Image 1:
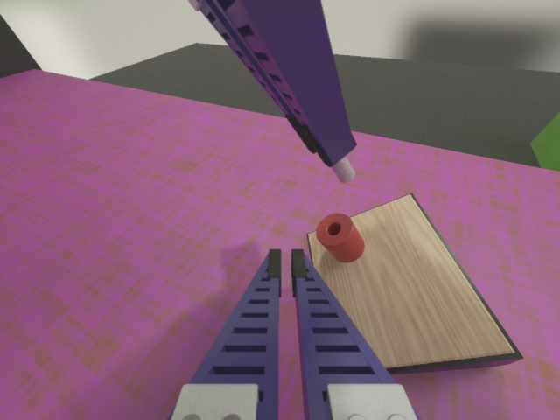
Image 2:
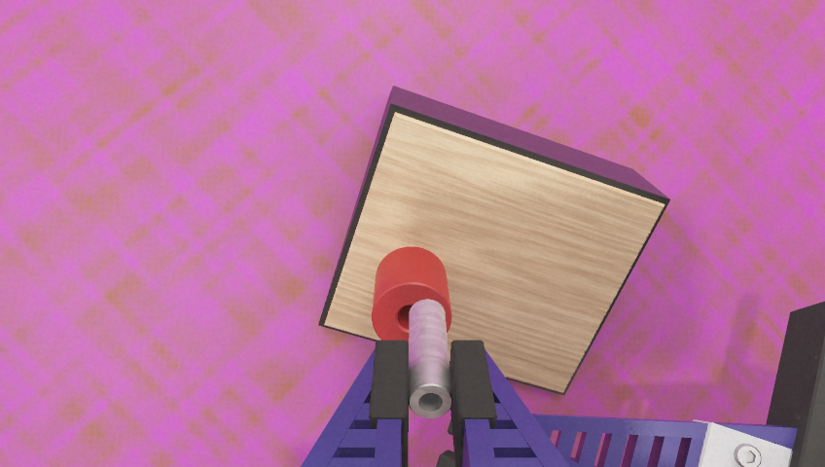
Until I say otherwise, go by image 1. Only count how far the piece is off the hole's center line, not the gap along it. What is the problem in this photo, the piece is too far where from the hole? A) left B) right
B
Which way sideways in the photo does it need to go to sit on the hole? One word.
left
